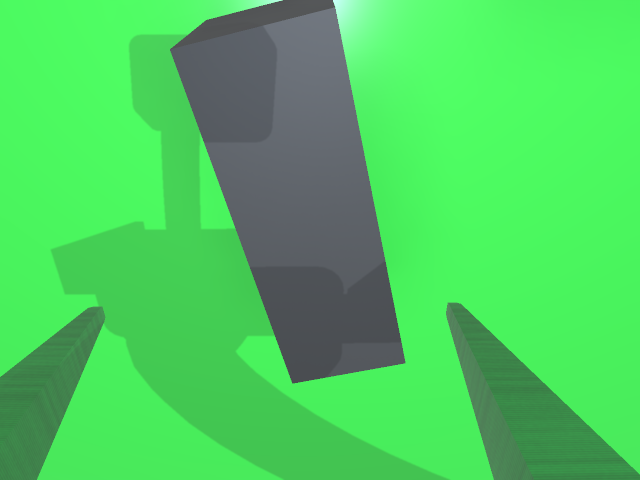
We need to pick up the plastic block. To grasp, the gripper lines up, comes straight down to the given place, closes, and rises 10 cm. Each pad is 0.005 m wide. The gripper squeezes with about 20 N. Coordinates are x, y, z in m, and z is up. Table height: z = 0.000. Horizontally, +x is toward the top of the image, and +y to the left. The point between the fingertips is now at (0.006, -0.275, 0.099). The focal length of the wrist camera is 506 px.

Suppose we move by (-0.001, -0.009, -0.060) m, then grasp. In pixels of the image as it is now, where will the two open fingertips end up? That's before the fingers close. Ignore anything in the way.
(186, 208) and (432, 207)

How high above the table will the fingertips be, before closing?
0.039 m

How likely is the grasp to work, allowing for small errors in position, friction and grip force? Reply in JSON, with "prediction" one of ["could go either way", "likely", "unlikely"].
{"prediction": "likely"}

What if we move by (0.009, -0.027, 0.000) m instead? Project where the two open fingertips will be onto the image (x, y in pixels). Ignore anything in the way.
(202, 282) and (555, 278)

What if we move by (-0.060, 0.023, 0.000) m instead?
(74, 460) and (352, 455)

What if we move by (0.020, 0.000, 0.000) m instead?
(85, 247) and (457, 244)

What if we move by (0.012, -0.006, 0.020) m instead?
(86, 324) and (501, 319)

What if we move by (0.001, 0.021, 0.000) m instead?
(19, 308) and (366, 304)

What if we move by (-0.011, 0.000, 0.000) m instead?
(112, 343) and (441, 339)
